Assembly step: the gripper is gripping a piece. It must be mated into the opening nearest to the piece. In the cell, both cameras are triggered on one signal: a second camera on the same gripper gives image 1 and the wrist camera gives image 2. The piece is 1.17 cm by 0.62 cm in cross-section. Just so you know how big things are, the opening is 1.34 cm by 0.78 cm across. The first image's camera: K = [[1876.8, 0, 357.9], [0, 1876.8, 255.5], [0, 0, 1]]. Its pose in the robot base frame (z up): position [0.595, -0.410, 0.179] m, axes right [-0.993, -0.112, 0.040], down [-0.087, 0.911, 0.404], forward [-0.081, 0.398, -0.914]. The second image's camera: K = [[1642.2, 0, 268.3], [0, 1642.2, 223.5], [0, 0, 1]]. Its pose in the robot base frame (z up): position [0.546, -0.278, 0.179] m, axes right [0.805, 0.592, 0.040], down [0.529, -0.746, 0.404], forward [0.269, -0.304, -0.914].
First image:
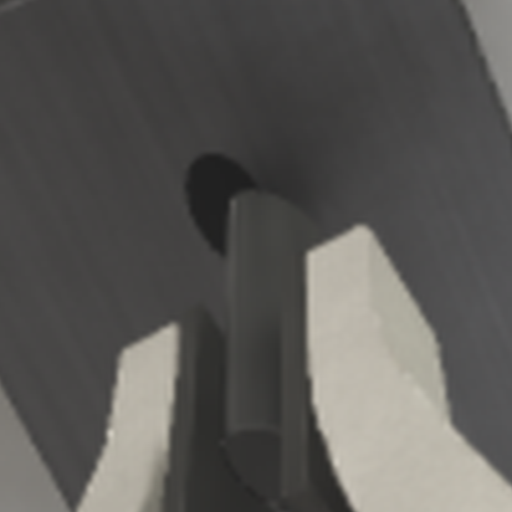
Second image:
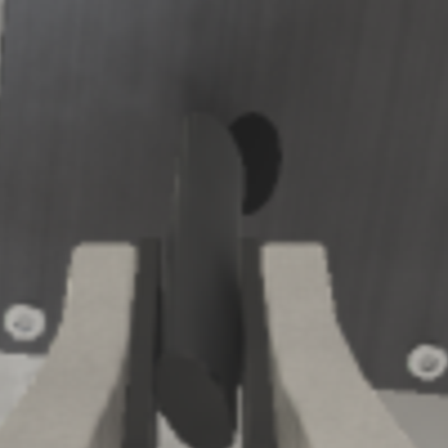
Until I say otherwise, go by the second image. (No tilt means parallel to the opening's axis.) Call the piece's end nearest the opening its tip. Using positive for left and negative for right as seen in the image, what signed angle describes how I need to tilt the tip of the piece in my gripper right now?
2°
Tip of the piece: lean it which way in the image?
Left
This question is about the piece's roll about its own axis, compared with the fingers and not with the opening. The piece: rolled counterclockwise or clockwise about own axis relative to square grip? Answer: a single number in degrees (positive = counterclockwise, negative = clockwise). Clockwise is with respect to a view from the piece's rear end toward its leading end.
23
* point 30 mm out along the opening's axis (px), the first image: (220, 336)
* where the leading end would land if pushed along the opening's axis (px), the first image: (278, 213)
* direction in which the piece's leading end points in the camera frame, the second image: [0.00, -0.44, 0.90]
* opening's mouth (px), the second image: (248, 164)
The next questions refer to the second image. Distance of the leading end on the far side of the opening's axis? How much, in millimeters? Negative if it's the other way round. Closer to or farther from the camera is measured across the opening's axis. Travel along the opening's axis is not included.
-3
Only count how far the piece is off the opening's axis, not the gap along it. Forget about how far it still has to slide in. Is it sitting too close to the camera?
Yes
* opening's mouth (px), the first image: (228, 209)
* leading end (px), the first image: (278, 228)
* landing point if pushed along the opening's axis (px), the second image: (212, 141)
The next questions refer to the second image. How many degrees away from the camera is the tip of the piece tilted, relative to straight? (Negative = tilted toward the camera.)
-2°
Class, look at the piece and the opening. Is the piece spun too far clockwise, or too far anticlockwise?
anticlockwise
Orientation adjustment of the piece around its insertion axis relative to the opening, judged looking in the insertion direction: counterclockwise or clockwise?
clockwise
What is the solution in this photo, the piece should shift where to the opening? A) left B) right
B
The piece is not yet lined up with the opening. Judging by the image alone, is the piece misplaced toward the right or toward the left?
Toward the left
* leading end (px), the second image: (212, 154)
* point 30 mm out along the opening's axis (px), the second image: (256, 273)
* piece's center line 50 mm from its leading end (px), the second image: (196, 378)
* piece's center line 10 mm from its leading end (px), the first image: (279, 263)
